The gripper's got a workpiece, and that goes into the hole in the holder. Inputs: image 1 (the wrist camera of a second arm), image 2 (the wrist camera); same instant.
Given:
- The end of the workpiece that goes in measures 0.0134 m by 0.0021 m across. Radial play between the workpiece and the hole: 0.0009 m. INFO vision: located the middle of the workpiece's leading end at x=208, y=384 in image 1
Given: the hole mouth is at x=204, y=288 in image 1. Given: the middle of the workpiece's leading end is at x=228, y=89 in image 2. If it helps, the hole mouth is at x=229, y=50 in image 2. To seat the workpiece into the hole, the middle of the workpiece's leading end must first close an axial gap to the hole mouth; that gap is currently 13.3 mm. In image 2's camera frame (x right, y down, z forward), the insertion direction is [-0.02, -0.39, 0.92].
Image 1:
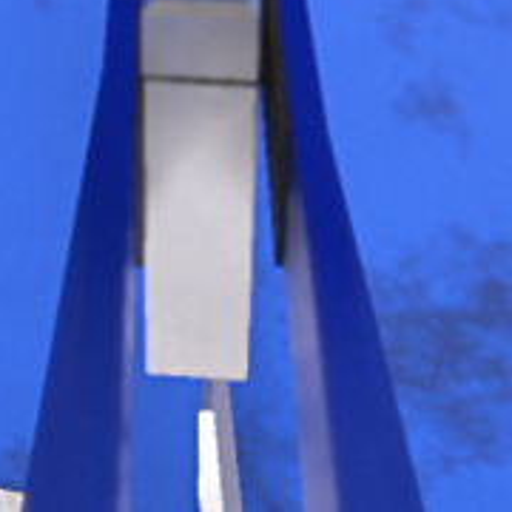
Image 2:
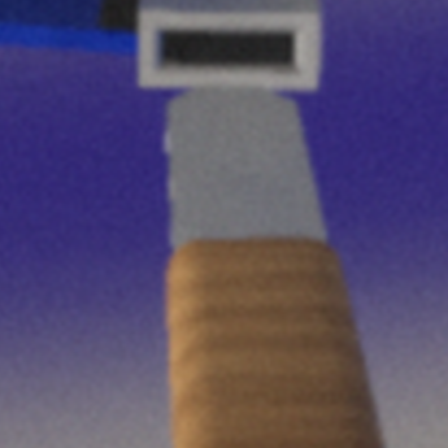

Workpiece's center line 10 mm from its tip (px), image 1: x=215, y=447
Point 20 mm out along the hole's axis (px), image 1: x=202, y=428
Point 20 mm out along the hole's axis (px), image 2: x=227, y=118
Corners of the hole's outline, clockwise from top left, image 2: x=161, y=33, x=296, y=34, x=296, y=67, x=161, y=66
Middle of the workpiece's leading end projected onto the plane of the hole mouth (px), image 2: x=229, y=46
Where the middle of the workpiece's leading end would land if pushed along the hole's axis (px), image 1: x=209, y=289
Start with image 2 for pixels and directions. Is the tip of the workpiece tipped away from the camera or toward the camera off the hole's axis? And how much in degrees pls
4.9° away
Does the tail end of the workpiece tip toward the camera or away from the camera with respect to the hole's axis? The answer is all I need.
Toward
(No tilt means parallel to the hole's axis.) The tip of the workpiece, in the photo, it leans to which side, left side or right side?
left
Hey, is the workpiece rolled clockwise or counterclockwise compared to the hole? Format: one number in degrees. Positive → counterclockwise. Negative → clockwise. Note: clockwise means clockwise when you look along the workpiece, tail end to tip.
0.0
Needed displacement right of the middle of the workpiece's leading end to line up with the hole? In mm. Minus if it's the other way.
0.0
